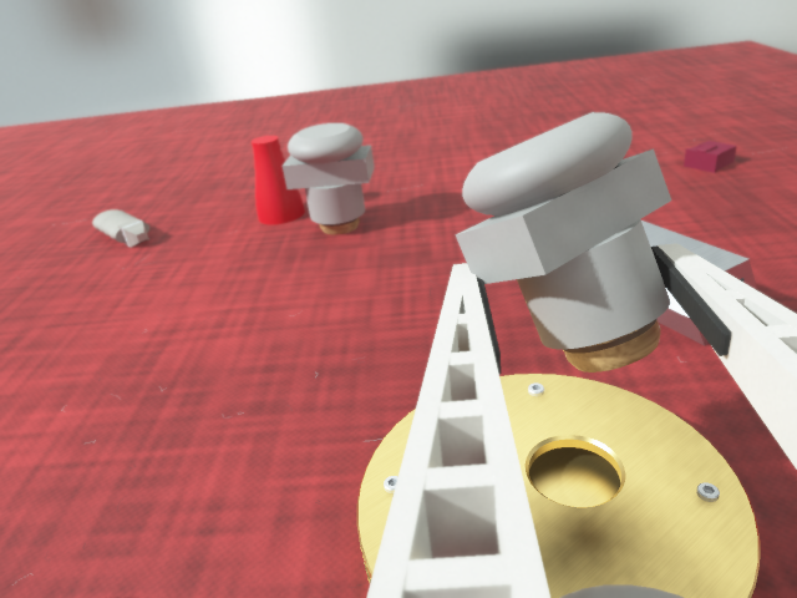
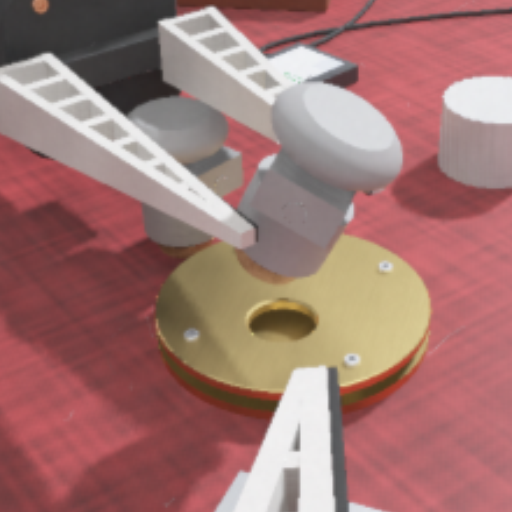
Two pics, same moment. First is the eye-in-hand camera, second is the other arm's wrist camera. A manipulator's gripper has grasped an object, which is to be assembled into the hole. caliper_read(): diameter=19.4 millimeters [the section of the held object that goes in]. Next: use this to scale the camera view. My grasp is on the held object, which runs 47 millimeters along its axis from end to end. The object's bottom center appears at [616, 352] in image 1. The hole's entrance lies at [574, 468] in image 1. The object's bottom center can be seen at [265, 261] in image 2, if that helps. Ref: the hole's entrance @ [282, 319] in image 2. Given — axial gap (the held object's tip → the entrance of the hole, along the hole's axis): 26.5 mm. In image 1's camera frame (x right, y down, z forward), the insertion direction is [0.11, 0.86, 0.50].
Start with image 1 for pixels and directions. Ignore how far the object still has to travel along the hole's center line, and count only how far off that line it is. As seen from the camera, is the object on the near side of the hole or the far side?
far
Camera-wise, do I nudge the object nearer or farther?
nearer
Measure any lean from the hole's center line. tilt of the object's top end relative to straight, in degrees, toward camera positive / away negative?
-15°
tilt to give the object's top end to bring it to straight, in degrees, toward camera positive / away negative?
+15°
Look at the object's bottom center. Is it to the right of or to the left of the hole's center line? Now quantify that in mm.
7 mm right
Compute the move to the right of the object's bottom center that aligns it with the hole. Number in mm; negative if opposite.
-7
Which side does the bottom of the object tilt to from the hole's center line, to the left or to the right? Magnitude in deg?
23° right
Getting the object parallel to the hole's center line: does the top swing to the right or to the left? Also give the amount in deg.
23° right
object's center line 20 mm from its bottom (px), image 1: [581, 264]
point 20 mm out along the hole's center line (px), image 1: [577, 398]
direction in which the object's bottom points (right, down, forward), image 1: [0.40, 0.91, 0.14]
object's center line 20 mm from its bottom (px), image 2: [298, 204]
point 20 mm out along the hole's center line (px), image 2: [280, 261]
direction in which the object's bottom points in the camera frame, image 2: [-0.42, 0.61, 0.67]
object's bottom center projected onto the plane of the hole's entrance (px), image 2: [268, 341]
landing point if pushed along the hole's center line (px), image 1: [608, 446]
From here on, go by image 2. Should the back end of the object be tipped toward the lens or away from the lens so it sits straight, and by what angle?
Away from the lens, 6°
